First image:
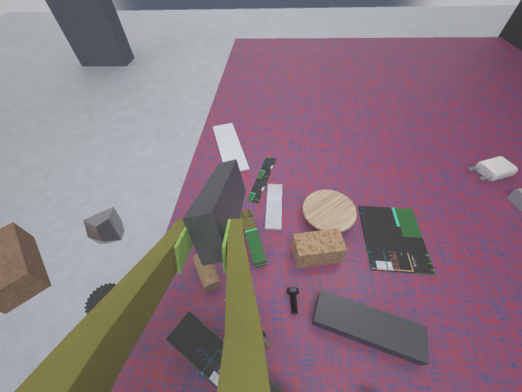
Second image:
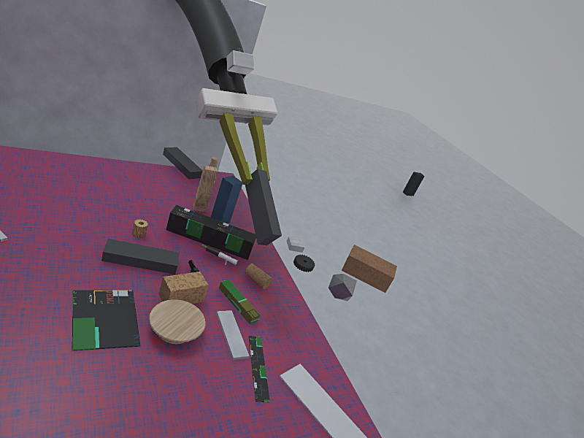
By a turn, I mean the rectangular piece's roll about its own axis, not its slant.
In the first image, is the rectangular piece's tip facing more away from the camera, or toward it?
away
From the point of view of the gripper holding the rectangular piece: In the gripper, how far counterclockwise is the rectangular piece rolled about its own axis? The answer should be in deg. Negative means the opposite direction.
14.8
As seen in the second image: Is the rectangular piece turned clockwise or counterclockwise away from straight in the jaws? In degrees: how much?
clockwise, 14.8°
